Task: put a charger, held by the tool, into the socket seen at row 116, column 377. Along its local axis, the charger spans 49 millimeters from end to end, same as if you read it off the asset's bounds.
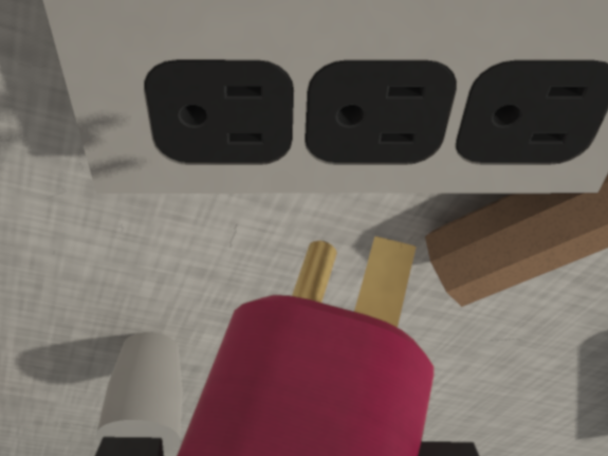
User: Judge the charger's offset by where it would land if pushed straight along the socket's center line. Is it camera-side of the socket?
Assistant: Yes.
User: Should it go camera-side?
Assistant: No.
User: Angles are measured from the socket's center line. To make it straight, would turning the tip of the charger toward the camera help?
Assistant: No
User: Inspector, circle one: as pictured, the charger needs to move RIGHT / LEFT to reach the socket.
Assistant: Right
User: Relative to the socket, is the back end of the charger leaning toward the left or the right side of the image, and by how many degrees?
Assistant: Toward the left side, 19 degrees
